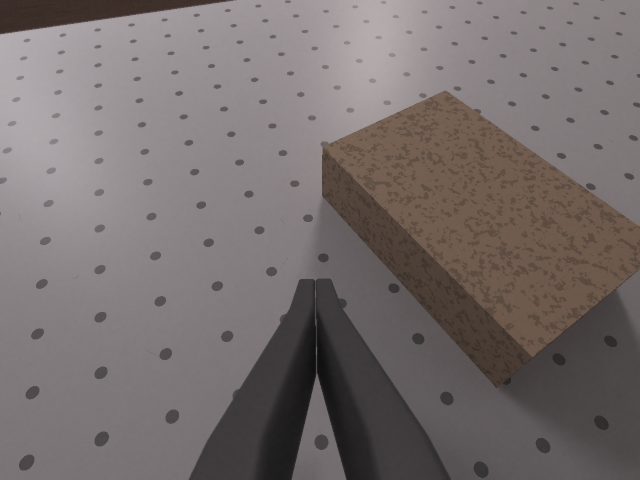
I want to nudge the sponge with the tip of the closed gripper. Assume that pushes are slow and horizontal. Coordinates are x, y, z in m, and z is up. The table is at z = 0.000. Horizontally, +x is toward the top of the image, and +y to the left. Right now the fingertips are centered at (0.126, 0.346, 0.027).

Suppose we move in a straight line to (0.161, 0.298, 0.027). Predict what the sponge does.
It slides along with almost no turn.

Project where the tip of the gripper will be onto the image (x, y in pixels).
(443, 225)

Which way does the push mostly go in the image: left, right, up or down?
right

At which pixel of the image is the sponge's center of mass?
(467, 216)
